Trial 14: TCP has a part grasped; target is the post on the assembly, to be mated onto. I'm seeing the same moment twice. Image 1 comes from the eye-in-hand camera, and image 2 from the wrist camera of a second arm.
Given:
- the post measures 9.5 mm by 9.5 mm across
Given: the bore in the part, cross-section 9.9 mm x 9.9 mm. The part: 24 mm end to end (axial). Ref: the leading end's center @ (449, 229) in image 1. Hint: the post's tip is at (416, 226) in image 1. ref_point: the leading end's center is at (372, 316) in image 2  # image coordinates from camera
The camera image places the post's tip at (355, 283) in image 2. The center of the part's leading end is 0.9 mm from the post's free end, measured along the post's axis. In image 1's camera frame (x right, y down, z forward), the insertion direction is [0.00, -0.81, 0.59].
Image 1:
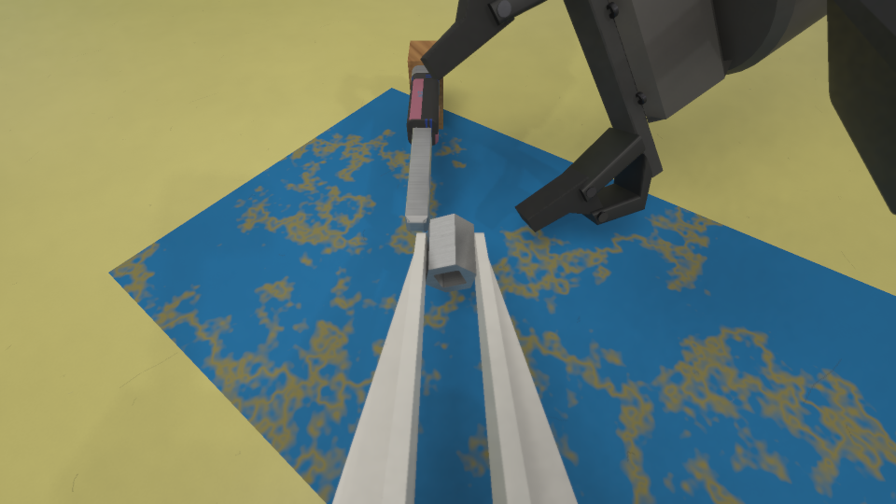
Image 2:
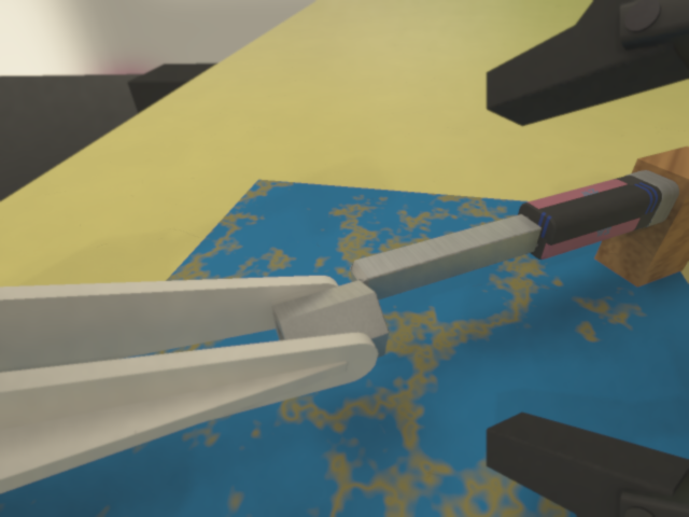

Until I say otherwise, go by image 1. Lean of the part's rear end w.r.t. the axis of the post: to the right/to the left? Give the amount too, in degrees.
0°
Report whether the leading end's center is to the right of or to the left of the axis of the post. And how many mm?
13.5 mm right
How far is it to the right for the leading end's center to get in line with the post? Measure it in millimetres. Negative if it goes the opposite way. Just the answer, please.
-13.5
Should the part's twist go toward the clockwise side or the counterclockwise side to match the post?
clockwise
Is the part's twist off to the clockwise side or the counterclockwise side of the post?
counterclockwise
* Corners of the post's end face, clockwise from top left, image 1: (406, 220), (426, 220), (426, 232), (408, 232)
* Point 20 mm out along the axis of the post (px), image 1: (414, 267)
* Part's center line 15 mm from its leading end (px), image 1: (450, 259)
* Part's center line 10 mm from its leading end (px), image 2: (336, 328)
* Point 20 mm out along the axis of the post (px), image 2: (286, 303)
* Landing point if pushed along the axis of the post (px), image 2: (375, 315)
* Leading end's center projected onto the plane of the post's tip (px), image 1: (449, 227)
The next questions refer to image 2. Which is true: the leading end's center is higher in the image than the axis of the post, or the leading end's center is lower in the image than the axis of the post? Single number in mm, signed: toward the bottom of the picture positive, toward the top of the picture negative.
10.0
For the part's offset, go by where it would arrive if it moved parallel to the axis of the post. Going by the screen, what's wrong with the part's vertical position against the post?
It's low
